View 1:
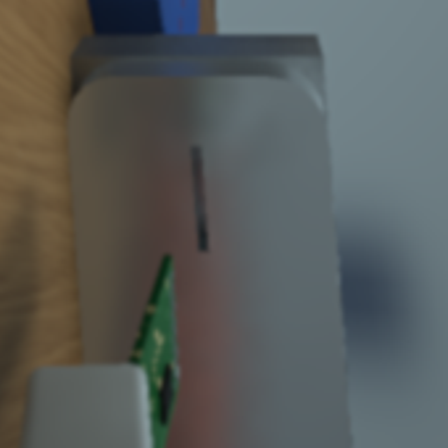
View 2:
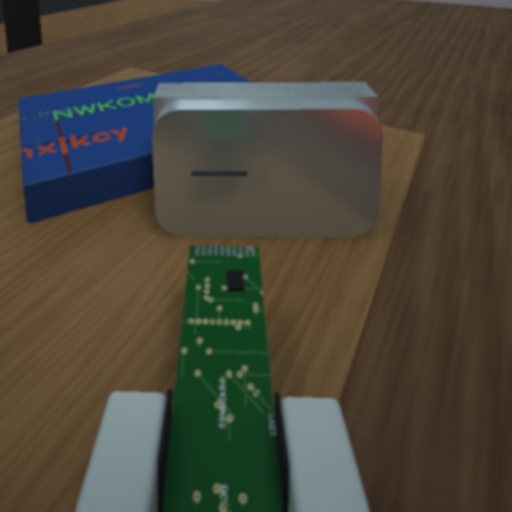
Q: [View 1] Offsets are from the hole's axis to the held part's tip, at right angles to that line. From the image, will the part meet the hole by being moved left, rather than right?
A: No
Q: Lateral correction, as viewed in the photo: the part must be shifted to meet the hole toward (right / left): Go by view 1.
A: Right
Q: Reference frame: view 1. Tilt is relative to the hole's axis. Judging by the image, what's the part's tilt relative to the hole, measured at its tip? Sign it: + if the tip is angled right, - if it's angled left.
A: 5°
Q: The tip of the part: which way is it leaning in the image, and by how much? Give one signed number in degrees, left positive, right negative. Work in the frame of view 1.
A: -5°
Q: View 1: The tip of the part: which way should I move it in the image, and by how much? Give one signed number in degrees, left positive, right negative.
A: 5°
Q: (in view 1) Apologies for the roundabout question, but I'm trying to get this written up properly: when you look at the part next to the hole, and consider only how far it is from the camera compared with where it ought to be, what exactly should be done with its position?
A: Move it closer to the camera
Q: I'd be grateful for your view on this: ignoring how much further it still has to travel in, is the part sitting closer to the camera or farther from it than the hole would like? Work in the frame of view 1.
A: farther
